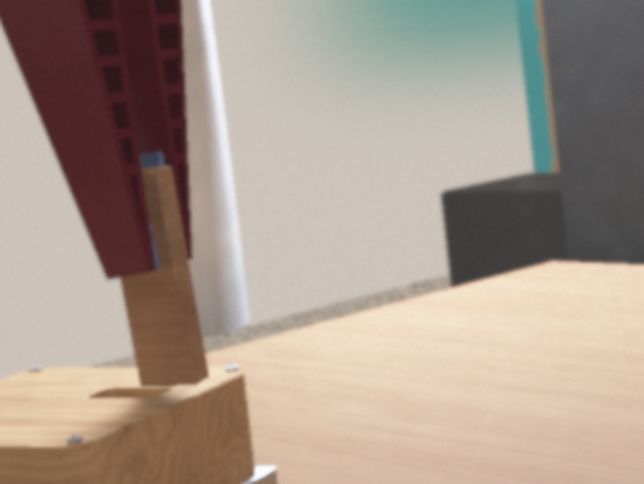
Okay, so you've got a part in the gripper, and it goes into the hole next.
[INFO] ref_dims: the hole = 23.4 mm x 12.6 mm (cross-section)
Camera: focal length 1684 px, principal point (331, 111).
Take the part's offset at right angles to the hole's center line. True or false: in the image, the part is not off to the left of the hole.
True

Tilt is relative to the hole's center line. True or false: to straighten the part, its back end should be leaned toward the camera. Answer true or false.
false

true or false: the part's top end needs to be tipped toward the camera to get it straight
false

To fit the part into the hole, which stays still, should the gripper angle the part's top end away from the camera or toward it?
Angle the top end 4 degrees away from the camera.

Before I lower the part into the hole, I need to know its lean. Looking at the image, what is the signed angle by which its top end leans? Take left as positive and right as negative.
4°

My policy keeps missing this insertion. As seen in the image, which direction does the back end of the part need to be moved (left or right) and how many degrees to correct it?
Right, 4 degrees

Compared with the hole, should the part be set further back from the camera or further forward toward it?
Further back
